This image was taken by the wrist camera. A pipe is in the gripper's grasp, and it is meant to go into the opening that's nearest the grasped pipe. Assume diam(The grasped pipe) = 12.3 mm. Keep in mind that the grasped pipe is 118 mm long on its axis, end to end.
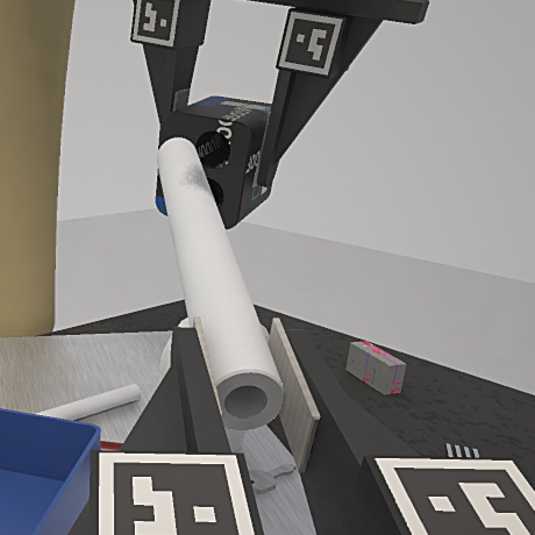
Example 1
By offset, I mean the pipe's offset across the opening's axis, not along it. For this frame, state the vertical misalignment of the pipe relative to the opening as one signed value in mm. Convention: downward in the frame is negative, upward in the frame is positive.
+3 mm

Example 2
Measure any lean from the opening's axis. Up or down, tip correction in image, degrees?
Down 19°

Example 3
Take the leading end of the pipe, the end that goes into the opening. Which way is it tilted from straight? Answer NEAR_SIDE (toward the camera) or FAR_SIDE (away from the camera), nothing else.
FAR_SIDE

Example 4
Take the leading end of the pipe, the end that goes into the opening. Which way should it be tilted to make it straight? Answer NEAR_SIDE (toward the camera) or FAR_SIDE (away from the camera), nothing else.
NEAR_SIDE

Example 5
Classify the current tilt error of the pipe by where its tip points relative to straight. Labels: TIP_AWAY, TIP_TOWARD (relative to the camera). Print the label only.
TIP_AWAY
